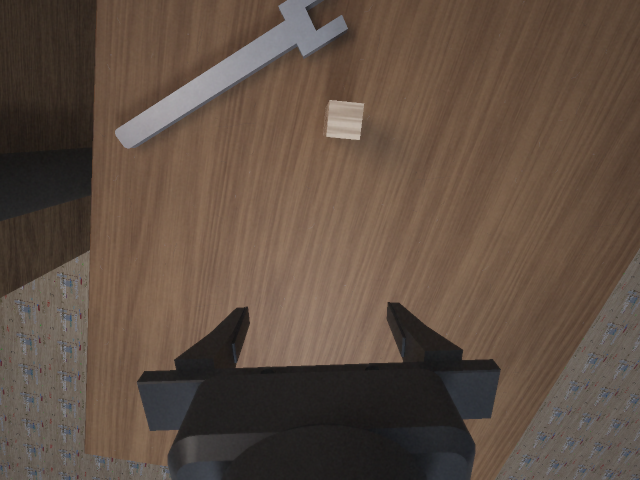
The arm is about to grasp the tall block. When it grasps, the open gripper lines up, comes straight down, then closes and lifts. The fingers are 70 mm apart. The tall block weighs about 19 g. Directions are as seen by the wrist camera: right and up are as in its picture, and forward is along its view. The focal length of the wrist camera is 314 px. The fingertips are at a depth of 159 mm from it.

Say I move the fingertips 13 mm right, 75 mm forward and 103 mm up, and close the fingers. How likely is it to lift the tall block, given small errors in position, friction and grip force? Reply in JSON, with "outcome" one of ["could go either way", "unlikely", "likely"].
{"outcome": "unlikely"}

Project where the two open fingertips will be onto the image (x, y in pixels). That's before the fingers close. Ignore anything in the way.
(289, 152) and (383, 150)

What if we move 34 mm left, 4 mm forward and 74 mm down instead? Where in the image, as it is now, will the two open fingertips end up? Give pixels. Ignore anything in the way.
(184, 457) and (319, 452)

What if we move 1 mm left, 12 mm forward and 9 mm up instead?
(253, 294) and (381, 290)

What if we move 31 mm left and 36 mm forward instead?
(211, 301) and (324, 297)

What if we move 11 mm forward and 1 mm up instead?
(253, 308) and (382, 304)

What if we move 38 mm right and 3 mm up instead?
(324, 309) and (461, 304)

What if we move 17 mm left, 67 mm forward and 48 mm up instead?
(246, 225) and (343, 223)

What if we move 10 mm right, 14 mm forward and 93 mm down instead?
(273, 476) and (399, 471)

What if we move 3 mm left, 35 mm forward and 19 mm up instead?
(257, 271) and (370, 267)
